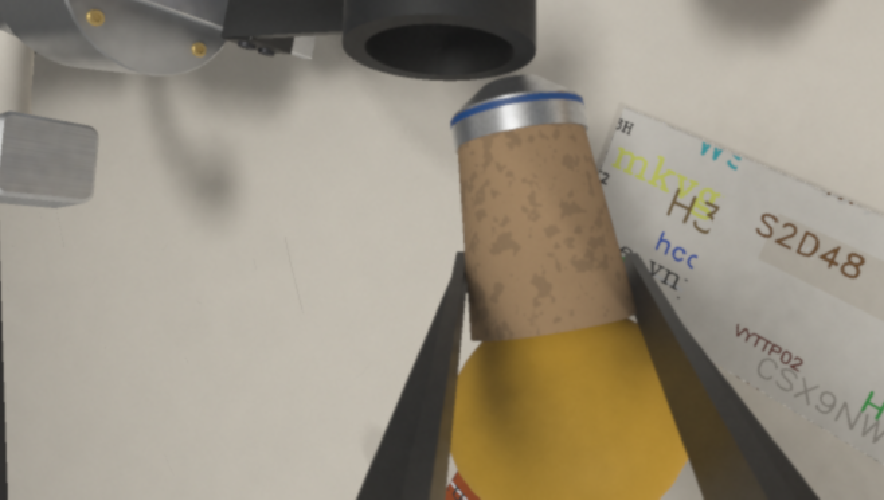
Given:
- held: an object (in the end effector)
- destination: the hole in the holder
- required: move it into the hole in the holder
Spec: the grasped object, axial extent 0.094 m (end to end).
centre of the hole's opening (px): [440, 52]
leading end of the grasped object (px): [511, 84]
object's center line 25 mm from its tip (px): [529, 189]
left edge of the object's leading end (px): [481, 89]
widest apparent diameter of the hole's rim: 150 px
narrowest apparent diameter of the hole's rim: 51 px
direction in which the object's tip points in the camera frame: [-0.16, -0.98, 0.14]
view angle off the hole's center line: 70 deg
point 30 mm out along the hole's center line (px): [437, 189]
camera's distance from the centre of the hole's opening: 15.0 cm
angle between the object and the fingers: 67 deg
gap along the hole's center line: 3 mm
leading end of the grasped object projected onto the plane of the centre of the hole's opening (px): [511, 71]
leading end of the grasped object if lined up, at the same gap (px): [439, 66]
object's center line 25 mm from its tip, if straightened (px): [511, 190]
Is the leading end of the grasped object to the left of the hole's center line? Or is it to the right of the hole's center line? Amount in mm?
16 mm right
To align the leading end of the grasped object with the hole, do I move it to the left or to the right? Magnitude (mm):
16 mm left
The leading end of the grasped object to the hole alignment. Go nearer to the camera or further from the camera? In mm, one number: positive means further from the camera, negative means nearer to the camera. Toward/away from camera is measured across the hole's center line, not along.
-12
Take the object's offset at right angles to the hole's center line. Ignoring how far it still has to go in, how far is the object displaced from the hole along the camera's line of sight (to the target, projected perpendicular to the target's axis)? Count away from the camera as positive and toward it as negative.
+12 mm
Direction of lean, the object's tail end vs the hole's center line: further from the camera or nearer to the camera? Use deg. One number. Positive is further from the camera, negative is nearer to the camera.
1
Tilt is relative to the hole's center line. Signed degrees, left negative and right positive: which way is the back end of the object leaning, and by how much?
+10°
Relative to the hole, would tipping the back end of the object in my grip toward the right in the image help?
No
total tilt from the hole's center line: 10 deg
